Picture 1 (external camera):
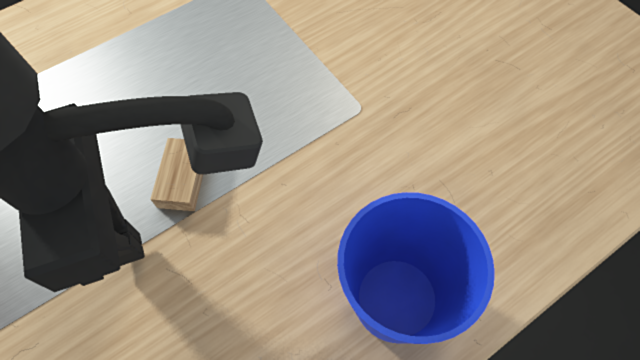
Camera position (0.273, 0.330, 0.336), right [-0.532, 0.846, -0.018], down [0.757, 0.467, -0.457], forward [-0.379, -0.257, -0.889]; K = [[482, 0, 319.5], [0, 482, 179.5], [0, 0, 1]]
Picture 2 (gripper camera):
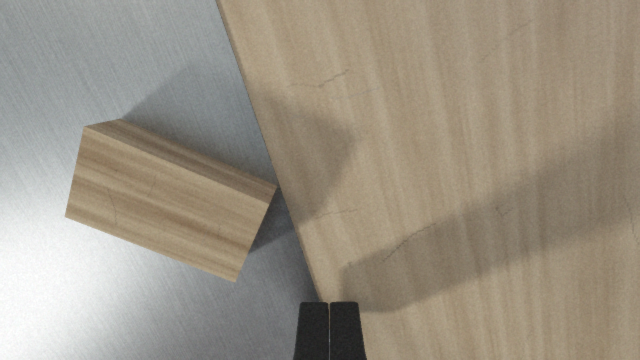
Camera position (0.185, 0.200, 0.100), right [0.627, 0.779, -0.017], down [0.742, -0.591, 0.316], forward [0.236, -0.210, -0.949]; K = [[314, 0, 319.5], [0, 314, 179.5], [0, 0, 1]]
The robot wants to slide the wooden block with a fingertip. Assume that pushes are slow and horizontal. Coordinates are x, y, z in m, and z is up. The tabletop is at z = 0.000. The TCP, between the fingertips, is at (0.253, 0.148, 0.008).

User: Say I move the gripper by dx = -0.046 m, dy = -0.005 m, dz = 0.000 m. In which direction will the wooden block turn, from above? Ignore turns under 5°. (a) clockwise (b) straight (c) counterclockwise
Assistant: b
